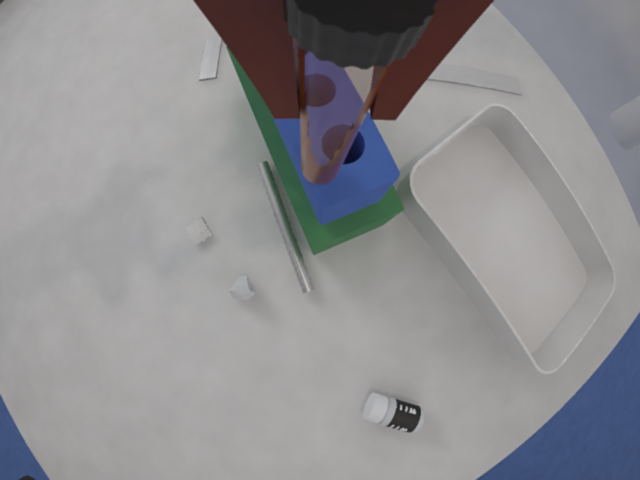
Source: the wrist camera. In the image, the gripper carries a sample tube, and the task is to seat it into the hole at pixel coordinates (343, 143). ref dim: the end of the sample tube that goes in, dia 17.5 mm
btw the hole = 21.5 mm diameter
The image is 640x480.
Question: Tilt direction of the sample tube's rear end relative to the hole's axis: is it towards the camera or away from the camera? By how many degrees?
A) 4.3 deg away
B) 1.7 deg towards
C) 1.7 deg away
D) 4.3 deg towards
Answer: D
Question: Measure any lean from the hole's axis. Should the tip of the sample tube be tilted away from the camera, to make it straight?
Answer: No
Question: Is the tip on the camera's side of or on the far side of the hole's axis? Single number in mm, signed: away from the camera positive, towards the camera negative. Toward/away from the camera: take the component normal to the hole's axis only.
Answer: -15.1
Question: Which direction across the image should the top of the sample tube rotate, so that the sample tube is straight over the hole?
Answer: Left
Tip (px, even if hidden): (320, 166)
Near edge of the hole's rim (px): (341, 164)
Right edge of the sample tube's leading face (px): (337, 168)
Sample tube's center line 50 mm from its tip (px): (328, 127)
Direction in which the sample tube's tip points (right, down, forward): [-0.05, 0.02, 1.00]
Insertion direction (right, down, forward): [0.00, 0.10, 1.00]
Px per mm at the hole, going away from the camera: 1.9
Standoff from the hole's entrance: 6.0 mm
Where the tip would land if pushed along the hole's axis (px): (320, 170)
